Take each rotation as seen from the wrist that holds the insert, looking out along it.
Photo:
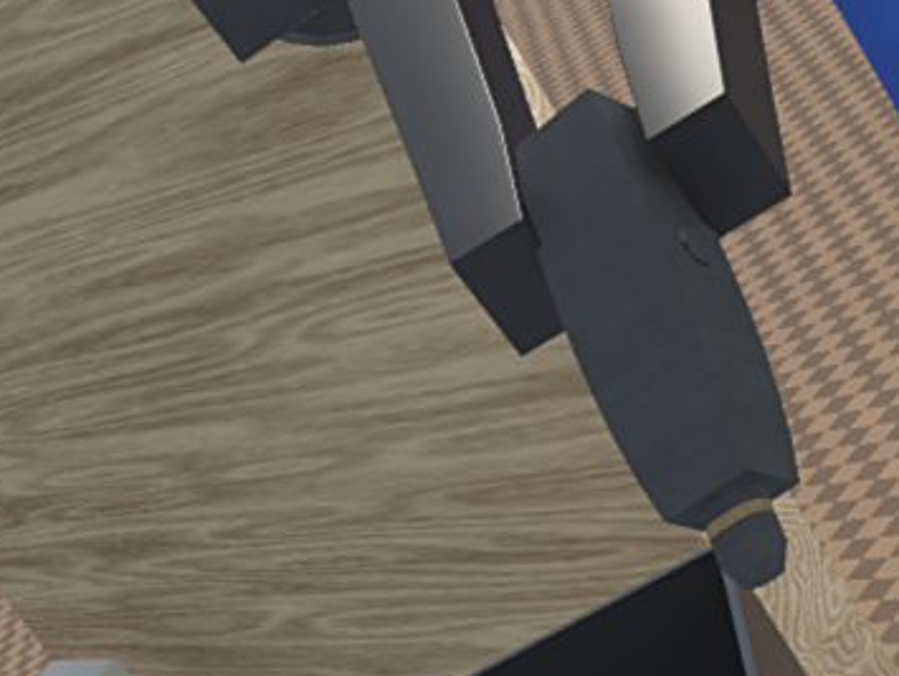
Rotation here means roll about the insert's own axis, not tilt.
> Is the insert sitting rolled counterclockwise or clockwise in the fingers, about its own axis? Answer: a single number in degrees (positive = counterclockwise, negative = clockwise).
-15.3
